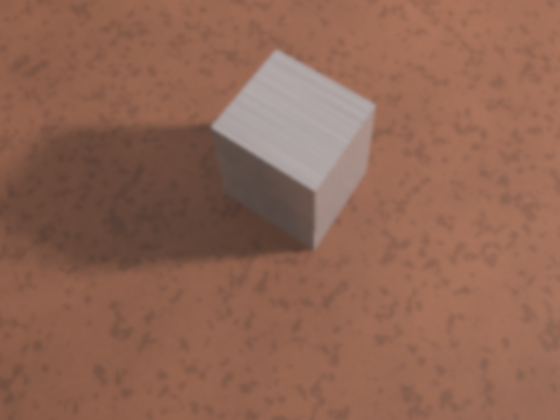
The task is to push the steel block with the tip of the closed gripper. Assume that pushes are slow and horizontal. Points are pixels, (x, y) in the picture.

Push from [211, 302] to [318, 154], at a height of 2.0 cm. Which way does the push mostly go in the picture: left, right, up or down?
up

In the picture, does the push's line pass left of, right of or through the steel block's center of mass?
Right of it

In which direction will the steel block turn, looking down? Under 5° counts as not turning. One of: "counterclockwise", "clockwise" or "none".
counterclockwise
